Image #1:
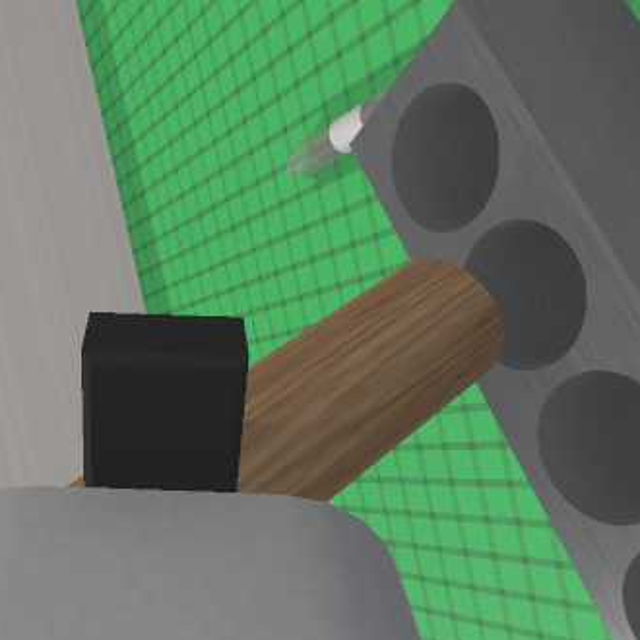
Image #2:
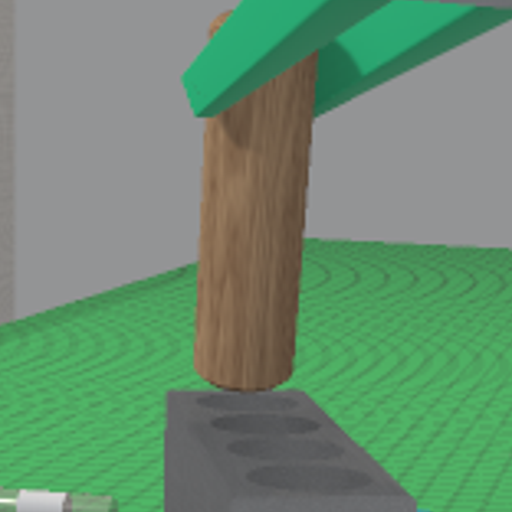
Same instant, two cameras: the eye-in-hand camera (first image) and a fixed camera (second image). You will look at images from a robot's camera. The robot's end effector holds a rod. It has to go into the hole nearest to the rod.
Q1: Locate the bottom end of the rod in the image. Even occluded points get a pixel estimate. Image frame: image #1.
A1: (446, 318)

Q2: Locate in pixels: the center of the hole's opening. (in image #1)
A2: (519, 296)

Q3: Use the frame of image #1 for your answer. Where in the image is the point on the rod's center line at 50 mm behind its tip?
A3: (272, 444)

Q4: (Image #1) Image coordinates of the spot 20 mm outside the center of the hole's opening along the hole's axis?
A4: (442, 314)

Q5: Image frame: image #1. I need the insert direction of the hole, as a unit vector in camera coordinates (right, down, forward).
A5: [0.88, -0.23, 0.41]

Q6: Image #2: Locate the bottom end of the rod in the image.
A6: (243, 373)

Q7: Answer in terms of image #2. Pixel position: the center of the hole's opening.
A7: (265, 424)

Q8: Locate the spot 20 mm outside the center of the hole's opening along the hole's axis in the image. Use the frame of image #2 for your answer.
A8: (267, 348)

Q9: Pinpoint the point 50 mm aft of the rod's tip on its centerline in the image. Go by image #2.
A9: (254, 192)

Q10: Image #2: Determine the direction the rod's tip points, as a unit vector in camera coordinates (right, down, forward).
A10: [-0.08, 0.86, 0.51]

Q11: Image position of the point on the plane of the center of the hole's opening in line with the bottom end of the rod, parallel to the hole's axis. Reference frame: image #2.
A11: (241, 423)

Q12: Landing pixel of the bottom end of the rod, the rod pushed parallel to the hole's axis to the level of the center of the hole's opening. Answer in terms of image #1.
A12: (495, 306)

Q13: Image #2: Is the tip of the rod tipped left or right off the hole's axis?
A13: Left

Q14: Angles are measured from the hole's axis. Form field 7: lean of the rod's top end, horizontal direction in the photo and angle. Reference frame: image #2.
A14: Right, 2°

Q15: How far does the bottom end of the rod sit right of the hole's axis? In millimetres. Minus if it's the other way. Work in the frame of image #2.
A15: -6.2

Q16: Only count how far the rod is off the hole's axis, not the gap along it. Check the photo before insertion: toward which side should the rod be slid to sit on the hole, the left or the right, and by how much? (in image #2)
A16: The right, 6.2 mm

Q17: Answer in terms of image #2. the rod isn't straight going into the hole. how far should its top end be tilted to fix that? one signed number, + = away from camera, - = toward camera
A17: +17°

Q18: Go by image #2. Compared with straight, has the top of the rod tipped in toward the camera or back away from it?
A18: It has tipped 17 degrees in toward the camera.

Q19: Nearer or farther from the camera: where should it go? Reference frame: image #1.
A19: nearer

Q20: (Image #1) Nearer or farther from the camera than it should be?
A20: farther
